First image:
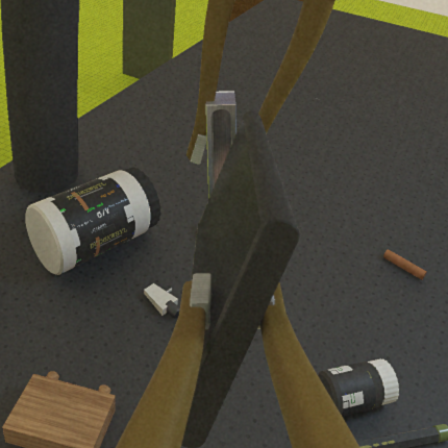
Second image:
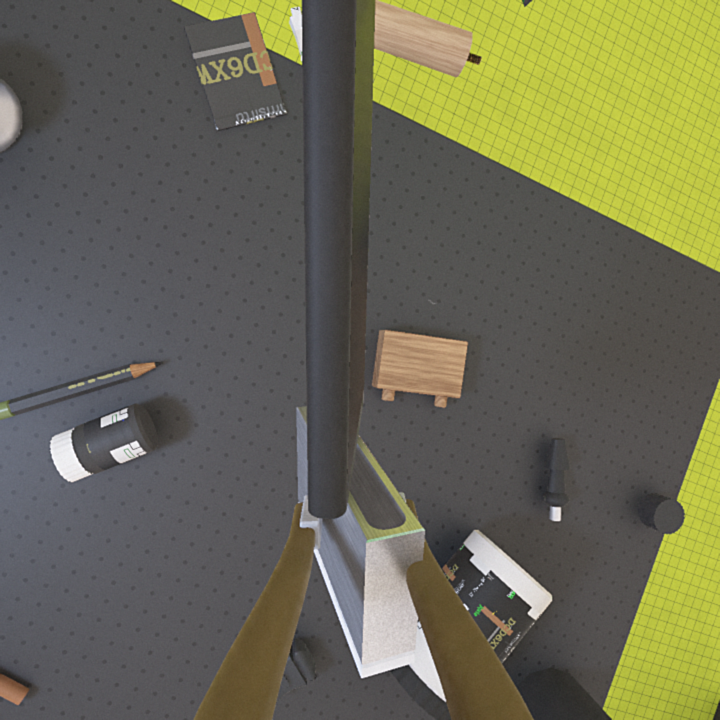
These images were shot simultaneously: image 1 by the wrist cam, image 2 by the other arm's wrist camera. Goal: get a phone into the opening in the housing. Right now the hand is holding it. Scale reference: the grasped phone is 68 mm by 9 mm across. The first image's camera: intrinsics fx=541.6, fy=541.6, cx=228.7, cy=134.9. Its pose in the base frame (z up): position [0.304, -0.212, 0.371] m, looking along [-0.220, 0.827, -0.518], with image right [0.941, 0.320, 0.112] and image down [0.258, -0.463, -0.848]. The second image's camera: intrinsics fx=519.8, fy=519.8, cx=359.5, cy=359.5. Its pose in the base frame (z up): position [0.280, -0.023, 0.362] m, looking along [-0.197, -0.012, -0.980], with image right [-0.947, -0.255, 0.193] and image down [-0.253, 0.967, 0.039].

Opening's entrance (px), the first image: [222, 176]
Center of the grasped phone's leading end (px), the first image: [228, 174]
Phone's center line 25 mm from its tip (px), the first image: [228, 191]
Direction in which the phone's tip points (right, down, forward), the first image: [-0.01, -0.23, 0.97]
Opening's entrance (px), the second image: [348, 455]
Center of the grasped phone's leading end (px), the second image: [341, 444]
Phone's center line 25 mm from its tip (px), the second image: [342, 362]
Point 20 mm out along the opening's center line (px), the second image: [349, 394]
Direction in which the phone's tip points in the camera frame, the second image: [-0.02, 0.94, 0.35]
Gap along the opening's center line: 5.7 mm
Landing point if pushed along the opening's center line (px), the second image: [340, 461]
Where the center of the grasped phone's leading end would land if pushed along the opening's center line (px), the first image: [228, 171]

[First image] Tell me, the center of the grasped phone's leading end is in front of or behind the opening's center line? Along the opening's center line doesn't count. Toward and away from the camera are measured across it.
In front

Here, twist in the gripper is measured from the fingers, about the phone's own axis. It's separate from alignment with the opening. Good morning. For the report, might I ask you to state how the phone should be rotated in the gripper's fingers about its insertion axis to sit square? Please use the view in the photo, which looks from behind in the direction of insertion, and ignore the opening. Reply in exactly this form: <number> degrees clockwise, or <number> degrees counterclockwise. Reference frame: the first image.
23 degrees counterclockwise

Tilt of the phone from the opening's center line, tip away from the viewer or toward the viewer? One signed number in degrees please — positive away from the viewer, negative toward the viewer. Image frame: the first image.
0

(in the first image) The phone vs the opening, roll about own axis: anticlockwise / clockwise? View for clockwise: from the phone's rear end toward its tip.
Clockwise

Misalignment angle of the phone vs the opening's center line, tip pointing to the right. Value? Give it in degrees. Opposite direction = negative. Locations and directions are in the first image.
0
